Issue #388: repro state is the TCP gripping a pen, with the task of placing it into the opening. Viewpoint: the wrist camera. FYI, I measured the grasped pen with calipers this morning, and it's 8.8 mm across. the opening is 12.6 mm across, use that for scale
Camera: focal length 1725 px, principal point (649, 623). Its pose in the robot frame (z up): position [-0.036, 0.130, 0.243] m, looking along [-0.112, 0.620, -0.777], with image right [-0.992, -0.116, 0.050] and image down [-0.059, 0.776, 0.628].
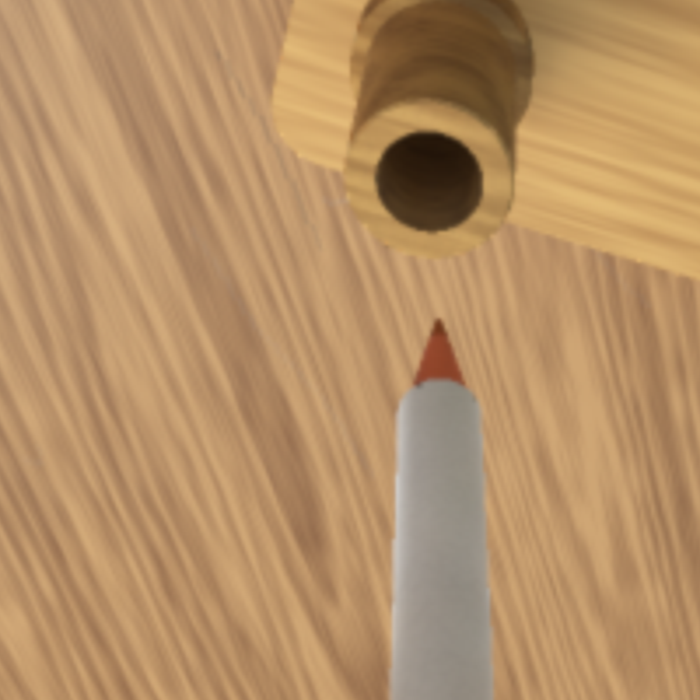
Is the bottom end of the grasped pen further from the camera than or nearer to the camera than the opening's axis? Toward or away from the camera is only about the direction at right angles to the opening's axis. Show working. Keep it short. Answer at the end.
Leading end at (438, 322), opening at (429, 182)
Gap along the axis ≈ 11.4 mm
Pushed straight in, it lands at (443, 275)
Its miss has a component of 90.8 px further from the camera
Scale that way ≈ 7.7 px/mm
Offset = 90.8 / 7.7 = 11.8 mm
Answer: Further

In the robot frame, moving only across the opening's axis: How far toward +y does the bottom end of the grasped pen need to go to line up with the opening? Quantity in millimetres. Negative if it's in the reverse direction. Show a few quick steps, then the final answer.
Move to the right ≈ -2.7 mm, along [-1.00, 0.05, 0.00]
Move further from the camera ≈ -11.8 mm, along [0.05, 1.00, 0.00]
y: -2.7 × 0.05 + -11.8 × 1.0 = -11.9 mm
Answer: -11.9

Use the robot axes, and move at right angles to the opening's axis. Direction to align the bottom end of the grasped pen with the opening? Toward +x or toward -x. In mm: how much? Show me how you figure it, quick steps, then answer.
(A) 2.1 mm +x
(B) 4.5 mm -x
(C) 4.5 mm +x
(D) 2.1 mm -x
Move to the right ≈ -2.7 mm, along [-1.00, 0.05, 0.00]
Move further from the camera ≈ -11.8 mm, along [0.05, 1.00, 0.00]
x: -2.7 × -1.0 + -11.8 × 0.05 = 2.1 mm
Answer: A

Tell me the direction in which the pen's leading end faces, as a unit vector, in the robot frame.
[0.05, 0.02, -1.00]

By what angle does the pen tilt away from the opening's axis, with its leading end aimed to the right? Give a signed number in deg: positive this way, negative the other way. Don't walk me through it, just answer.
-3

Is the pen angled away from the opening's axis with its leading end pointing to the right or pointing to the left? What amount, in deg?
Left, 3°

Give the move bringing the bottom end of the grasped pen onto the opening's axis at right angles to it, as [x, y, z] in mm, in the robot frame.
[2.1, -11.9, 0.0]

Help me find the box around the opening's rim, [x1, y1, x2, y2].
[375, 130, 483, 231]

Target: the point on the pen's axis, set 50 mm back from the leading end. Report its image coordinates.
(441, 578)

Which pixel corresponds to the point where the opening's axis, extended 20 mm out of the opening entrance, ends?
(420, 262)

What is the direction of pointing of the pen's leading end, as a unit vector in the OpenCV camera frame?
[-0.10, -0.62, 0.78]

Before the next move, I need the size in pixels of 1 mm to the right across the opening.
8.7

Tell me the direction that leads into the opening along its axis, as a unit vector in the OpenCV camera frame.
[-0.05, -0.63, 0.78]

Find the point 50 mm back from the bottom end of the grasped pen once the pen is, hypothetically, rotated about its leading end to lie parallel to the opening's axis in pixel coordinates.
(415, 585)

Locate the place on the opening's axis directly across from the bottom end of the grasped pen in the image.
(424, 226)
